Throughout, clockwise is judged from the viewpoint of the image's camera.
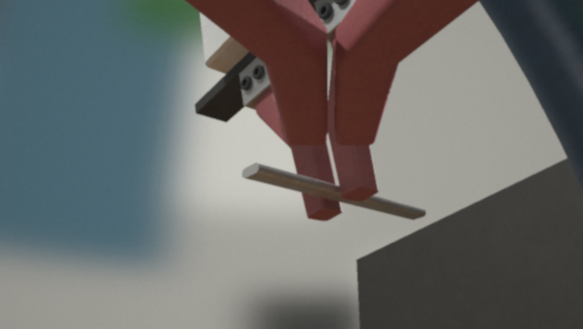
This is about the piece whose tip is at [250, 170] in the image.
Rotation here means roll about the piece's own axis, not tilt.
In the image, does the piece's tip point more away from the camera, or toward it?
toward
